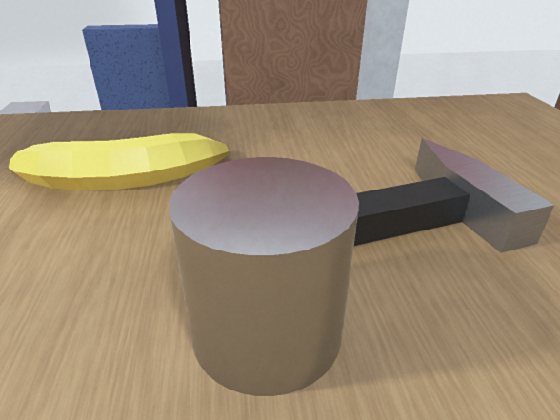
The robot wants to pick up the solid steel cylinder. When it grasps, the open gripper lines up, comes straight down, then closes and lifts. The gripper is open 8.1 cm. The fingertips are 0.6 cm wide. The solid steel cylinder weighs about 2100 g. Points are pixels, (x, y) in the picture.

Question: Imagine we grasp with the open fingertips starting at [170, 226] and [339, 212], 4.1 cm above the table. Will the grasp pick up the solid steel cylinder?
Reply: No.
